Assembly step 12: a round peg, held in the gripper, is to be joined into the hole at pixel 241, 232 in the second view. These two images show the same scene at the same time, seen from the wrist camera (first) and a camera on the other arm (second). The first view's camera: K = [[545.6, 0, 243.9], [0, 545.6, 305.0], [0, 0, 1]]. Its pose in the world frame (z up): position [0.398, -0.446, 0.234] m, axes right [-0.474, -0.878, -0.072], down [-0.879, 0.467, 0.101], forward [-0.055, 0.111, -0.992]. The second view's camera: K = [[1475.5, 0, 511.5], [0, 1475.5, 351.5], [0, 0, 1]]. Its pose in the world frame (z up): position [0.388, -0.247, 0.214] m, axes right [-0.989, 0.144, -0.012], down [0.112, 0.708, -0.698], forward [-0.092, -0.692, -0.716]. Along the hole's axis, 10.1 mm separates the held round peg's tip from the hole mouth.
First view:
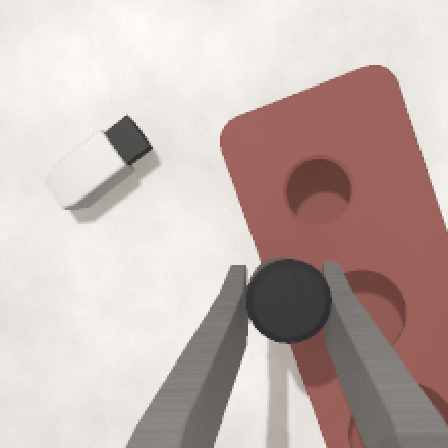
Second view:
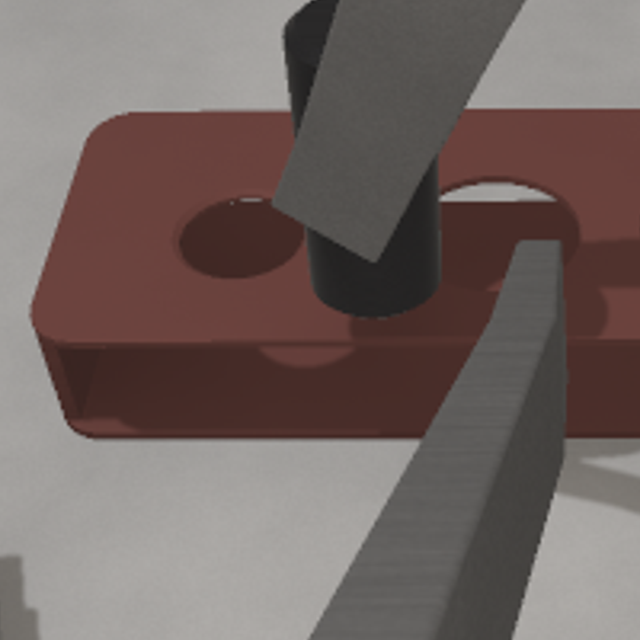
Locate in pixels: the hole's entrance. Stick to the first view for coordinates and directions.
[318, 191]

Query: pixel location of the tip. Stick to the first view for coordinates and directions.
[280, 288]

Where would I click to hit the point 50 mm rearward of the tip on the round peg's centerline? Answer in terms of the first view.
[288, 301]

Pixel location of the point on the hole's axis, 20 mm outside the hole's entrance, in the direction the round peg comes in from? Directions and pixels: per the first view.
[322, 184]

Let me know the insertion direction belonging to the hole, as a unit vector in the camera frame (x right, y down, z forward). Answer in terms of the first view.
[0.07, -0.10, 0.99]

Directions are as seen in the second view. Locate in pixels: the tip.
[377, 282]

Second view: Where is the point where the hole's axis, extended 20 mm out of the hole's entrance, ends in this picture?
[225, 150]

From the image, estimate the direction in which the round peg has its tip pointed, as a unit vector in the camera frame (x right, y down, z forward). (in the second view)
[0.00, 0.73, 0.68]

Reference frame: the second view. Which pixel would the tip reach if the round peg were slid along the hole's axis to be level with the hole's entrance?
[381, 323]

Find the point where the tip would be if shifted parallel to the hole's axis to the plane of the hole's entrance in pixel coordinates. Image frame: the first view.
[280, 286]

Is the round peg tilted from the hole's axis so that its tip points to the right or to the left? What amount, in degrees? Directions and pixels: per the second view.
left, 1 deg

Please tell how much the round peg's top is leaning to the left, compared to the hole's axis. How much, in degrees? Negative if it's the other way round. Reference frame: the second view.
-1

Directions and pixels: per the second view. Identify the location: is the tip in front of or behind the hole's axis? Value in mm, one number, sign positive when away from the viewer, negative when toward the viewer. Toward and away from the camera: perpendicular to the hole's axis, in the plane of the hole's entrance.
-30.4

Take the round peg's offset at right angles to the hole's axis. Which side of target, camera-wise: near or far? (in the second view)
Near.

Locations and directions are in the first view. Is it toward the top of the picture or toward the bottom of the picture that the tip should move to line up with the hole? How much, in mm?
up, 35.5 mm
